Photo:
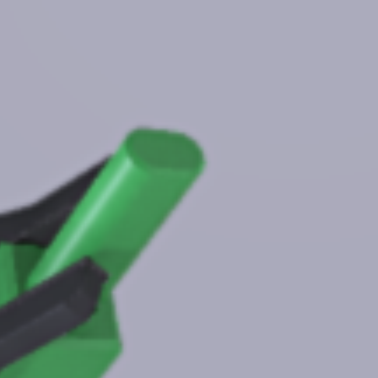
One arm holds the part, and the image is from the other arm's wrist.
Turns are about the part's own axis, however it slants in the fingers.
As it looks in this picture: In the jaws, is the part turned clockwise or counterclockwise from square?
counterclockwise
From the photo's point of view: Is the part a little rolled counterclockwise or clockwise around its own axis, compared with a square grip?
counterclockwise
